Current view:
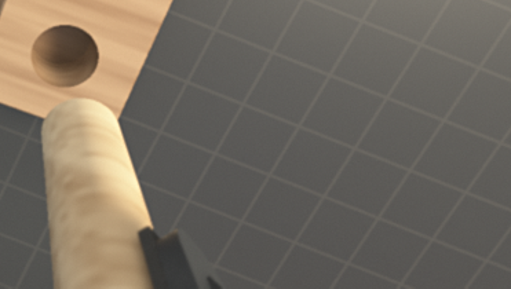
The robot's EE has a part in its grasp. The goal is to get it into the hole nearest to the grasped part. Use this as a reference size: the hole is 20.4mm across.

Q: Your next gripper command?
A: It's lined up and straight, so slide it straight in.
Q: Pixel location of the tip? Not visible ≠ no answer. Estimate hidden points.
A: (79, 128)
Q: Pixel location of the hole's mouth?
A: (64, 56)
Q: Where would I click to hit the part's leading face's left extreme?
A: (50, 133)
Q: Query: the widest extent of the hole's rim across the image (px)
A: 68 px
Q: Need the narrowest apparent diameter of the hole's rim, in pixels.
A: 62 px
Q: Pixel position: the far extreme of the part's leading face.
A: (84, 154)
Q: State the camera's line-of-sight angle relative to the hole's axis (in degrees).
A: 24°
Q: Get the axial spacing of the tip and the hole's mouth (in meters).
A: 0.0404 m
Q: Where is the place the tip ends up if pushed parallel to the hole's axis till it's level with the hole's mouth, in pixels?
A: (64, 56)
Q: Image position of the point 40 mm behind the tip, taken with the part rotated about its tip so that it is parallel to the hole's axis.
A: (106, 260)
